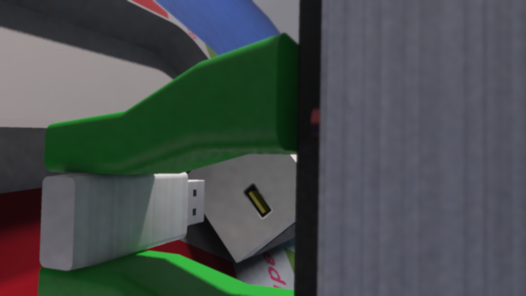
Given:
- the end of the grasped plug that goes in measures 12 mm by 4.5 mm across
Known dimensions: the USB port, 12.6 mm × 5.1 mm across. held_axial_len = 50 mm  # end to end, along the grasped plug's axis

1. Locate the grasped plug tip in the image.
(197, 200)
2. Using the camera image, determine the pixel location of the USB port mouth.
(257, 201)
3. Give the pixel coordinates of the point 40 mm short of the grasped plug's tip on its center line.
(97, 216)
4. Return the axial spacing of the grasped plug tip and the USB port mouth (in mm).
40.9 mm
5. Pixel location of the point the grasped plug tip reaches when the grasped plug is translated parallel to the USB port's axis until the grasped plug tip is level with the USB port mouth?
(254, 193)
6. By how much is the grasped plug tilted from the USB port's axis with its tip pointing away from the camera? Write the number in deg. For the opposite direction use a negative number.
2
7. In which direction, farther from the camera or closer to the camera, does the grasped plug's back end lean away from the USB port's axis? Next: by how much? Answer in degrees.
closer, 2 deg
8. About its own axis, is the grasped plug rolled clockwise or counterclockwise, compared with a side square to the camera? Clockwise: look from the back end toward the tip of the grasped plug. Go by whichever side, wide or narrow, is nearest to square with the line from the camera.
clockwise
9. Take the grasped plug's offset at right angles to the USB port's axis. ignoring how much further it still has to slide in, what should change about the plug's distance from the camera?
make it closer
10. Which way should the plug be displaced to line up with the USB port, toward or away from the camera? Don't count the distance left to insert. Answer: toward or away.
toward
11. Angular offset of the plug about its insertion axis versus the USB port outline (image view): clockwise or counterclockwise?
clockwise
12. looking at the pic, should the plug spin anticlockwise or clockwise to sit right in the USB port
anticlockwise
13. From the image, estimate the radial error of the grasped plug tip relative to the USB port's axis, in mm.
3.2 mm
